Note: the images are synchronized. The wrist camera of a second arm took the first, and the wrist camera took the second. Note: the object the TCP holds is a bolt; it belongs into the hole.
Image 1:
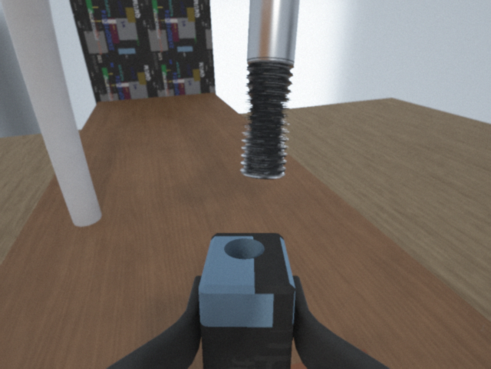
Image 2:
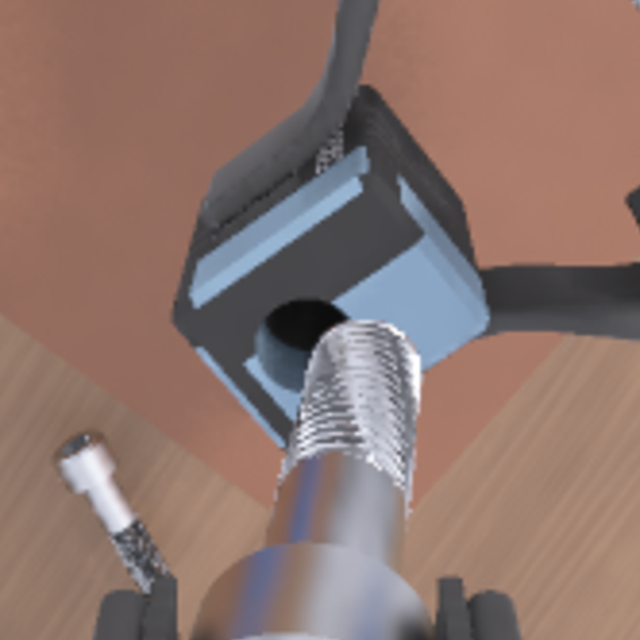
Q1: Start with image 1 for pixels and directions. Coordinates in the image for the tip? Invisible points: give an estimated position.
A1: [262, 174]

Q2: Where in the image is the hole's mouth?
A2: [244, 248]

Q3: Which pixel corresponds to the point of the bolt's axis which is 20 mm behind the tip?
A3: [268, 95]

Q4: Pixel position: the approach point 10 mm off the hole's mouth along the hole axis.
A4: [244, 220]

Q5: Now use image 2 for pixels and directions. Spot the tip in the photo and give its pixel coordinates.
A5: [366, 367]

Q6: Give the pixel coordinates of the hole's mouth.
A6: [308, 346]

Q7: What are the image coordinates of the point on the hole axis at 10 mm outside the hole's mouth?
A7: [306, 383]

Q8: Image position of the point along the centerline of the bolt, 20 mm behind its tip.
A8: [348, 466]

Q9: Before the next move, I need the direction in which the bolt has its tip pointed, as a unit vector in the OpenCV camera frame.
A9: [0.12, -0.33, 0.93]

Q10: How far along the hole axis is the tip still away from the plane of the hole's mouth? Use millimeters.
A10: 29 mm

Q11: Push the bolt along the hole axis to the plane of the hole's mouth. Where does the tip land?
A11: [363, 262]

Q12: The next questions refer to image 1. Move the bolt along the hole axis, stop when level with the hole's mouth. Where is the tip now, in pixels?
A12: [261, 270]

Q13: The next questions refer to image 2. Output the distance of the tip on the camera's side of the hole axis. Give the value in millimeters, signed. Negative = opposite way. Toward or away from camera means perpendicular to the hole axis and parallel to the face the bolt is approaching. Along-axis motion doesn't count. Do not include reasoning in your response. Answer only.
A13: 12

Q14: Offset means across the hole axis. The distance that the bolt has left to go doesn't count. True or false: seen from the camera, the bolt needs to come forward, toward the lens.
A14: False

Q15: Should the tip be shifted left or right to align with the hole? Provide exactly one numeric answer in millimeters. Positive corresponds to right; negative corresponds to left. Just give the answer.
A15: -7

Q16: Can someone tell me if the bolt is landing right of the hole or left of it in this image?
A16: It's landing right of it.

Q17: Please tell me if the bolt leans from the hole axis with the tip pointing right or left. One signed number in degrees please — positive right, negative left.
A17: 5

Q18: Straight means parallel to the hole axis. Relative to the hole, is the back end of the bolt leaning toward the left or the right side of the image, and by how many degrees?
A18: Toward the left side, 5 degrees
